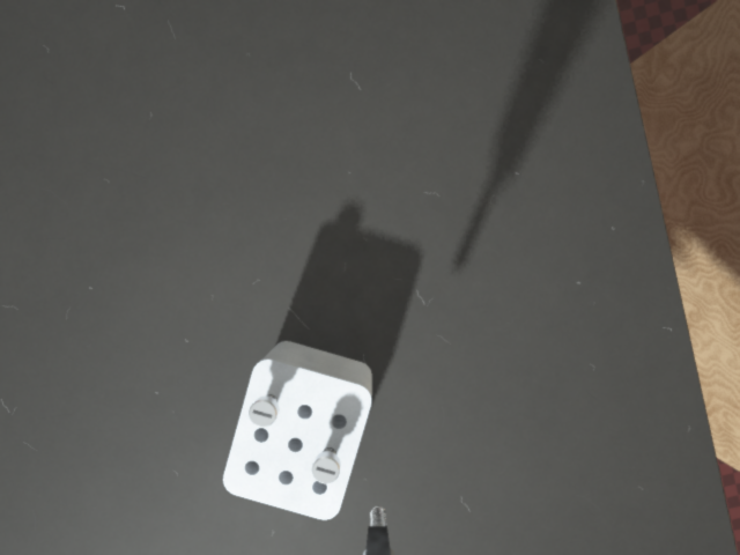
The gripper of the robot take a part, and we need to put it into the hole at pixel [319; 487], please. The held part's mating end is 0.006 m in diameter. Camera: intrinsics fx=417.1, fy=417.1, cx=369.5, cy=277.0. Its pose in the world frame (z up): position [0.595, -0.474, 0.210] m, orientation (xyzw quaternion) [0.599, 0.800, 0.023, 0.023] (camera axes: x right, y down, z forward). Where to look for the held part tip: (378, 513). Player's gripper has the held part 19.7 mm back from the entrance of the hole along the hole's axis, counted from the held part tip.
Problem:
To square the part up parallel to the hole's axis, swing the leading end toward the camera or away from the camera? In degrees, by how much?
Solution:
4° toward
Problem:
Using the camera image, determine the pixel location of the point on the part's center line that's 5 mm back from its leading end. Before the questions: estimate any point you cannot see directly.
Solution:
(378, 520)
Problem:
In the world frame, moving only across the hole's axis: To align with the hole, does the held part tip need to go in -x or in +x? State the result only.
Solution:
+x
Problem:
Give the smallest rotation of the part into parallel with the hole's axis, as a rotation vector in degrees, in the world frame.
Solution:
[-1, 4, 0]
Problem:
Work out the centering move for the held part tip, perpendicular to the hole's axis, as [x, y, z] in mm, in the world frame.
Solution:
[8.3, -23.7, 0.0]
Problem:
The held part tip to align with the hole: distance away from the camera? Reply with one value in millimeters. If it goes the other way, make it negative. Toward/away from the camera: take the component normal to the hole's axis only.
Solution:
4.0
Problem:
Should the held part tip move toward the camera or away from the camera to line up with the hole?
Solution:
away
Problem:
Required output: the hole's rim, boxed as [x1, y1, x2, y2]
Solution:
[312, 480, 327, 494]
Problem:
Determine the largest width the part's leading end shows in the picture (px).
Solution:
15
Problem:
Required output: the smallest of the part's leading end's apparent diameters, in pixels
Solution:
15
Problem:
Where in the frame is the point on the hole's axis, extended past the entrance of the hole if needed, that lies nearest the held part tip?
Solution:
(313, 516)
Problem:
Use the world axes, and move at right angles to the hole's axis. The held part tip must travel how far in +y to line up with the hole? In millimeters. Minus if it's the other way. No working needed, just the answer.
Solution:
-23.7
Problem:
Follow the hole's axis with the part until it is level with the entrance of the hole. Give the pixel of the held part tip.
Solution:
(377, 484)
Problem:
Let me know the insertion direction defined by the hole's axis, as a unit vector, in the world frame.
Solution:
[0.00, 0.00, -1.00]
